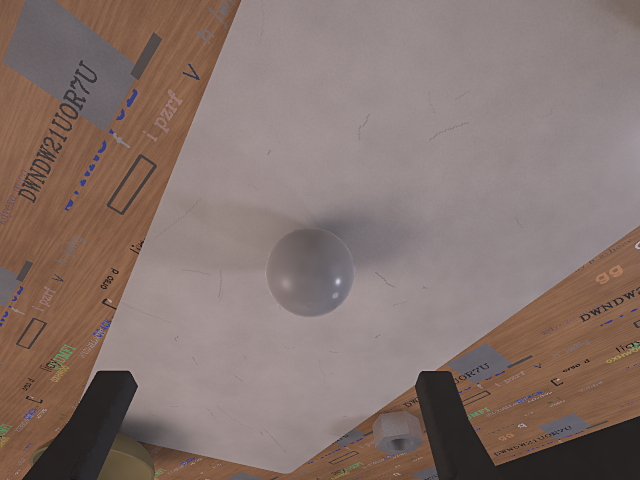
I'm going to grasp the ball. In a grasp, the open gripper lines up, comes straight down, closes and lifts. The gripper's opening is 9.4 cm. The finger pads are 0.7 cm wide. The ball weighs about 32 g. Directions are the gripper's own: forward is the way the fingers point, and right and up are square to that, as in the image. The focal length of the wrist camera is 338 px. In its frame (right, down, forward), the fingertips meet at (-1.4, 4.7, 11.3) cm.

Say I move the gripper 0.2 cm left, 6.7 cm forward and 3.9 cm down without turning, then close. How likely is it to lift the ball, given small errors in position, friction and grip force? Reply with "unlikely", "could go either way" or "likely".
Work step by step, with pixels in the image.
Open fingertips: (203, 307) and (370, 308)
Their height above the table: 2.5 cm
Way in: clear.
The fingers overlap it by 0.4 cm from their tips.
They only catch its edge, so the first finger pushes it aside.
Answer: unlikely
